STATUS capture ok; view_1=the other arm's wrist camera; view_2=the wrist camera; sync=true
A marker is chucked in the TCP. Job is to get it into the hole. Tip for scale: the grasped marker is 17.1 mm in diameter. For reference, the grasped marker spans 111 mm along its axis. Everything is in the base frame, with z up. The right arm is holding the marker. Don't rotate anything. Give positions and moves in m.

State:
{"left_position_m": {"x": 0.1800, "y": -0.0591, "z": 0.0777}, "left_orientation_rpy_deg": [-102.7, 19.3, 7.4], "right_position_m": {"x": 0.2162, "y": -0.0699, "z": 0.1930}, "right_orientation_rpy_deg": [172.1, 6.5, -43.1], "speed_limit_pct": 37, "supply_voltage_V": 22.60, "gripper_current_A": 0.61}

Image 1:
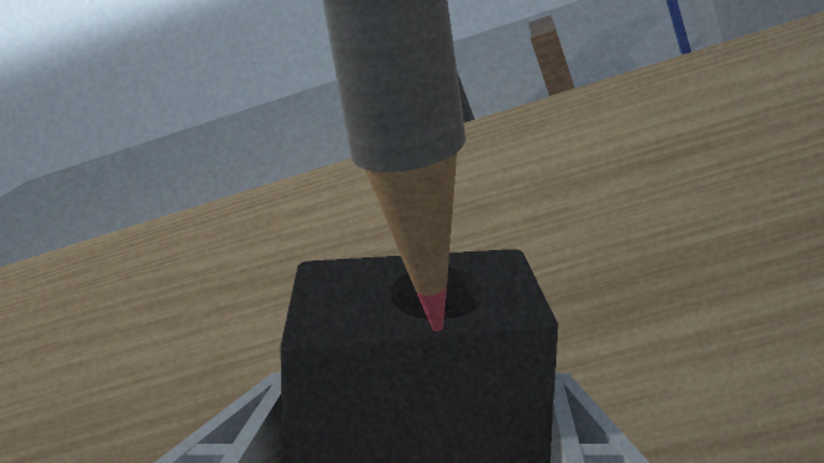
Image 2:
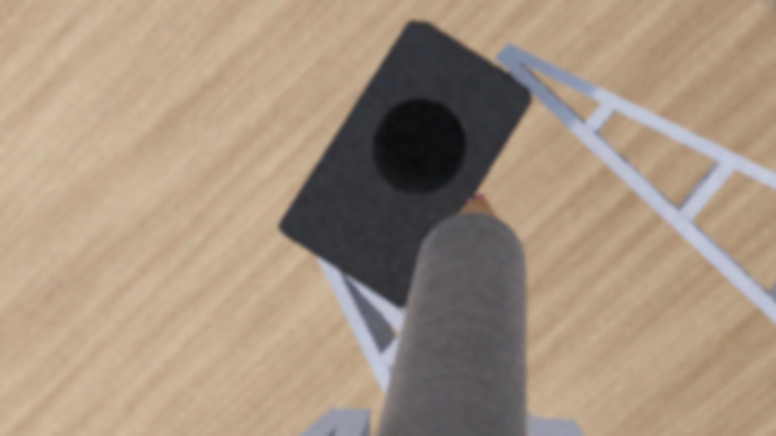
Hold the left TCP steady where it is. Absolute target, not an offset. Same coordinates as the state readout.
{"x": 0.1800, "y": -0.0591, "z": 0.0777}
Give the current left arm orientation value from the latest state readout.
[-102.7, 19.3, 7.4]
